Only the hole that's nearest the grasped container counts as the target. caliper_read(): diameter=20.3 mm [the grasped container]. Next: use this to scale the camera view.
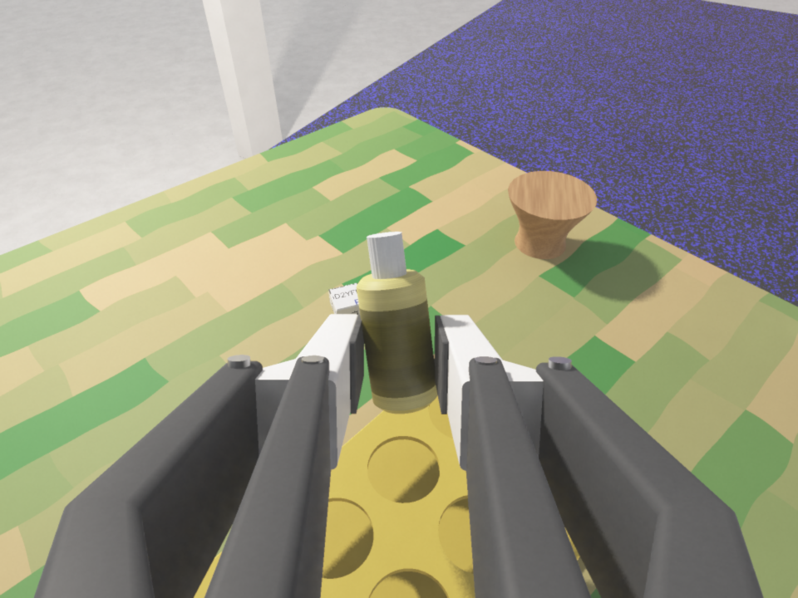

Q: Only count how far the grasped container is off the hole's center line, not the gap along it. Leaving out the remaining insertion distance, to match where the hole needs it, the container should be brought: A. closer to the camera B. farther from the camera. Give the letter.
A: A
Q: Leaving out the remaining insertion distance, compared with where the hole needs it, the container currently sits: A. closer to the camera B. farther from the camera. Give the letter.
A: B
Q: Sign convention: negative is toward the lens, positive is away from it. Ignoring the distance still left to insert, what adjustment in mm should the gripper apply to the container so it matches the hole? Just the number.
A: -4.0
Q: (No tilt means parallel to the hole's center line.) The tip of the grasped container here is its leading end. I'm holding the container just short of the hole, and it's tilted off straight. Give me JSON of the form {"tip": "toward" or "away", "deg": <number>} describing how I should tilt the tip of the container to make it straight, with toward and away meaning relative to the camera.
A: {"tip": "away", "deg": 31}
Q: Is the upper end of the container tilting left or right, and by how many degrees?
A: Left, 8 degrees
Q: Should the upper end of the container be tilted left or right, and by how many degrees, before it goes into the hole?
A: Right, 8 degrees
